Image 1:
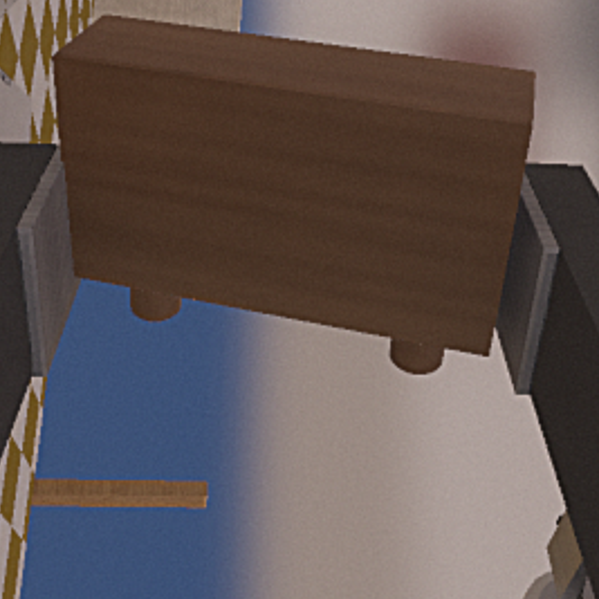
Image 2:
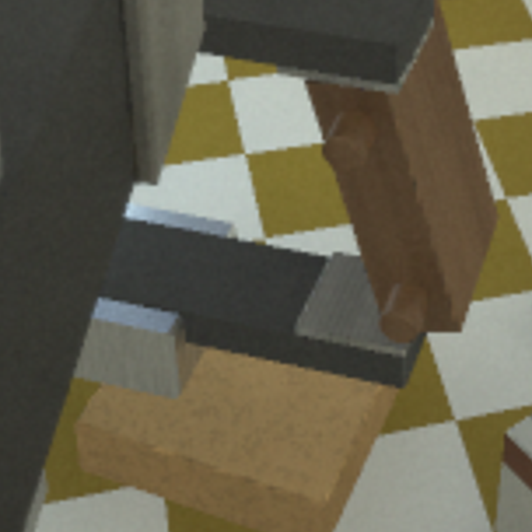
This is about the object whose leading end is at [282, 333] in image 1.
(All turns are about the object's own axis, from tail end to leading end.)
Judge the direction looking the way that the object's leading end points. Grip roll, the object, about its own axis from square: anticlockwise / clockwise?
Clockwise
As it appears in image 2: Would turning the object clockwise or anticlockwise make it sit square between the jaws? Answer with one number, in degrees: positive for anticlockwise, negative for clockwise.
-13.6
